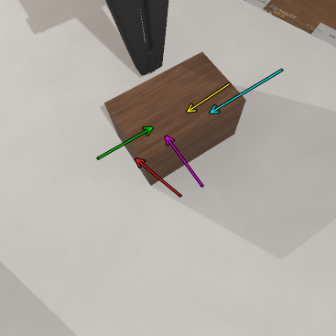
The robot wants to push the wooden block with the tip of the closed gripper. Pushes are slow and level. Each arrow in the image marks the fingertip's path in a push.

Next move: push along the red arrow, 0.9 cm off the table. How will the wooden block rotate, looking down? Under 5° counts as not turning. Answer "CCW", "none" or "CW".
CW
